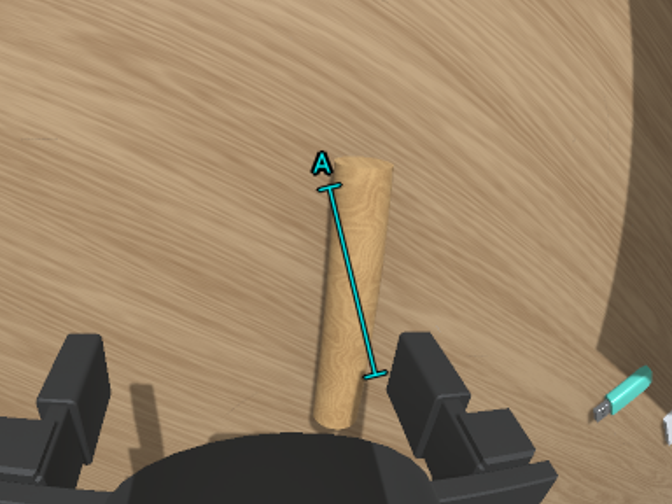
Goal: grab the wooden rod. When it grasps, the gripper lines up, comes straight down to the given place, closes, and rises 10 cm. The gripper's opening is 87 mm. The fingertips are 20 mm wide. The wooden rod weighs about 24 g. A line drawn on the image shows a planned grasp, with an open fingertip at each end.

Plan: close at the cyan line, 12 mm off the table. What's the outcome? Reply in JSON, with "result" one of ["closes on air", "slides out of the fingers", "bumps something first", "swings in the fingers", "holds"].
{"result": "bumps something first"}
